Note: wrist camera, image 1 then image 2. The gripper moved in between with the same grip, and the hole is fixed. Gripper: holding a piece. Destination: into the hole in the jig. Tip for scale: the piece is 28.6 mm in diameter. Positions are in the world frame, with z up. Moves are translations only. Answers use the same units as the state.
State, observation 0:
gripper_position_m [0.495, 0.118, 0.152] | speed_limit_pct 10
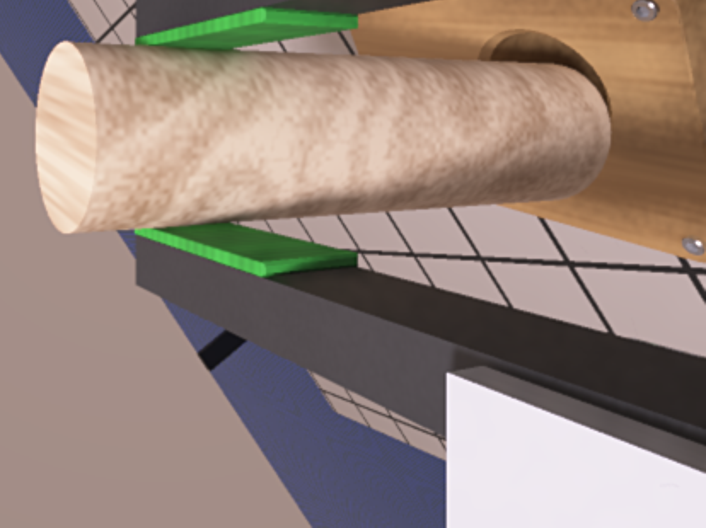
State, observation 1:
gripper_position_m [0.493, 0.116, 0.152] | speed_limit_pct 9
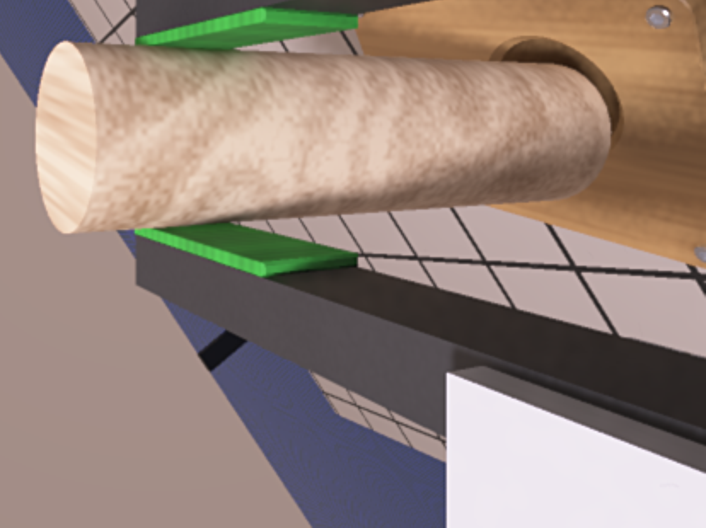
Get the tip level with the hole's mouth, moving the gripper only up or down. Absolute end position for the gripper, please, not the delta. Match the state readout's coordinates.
[0.493, 0.116, 0.138]
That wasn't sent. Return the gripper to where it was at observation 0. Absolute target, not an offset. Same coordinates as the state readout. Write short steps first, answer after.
Now at [0.493, 0.116, 0.152]
Move by [0.002, 0.002, 0.000]
x: 0.493 + 0.002 = 0.495
y: 0.116 + 0.002 = 0.118
z: 0.152 + 0.000 = 0.152
So: [0.495, 0.118, 0.152]
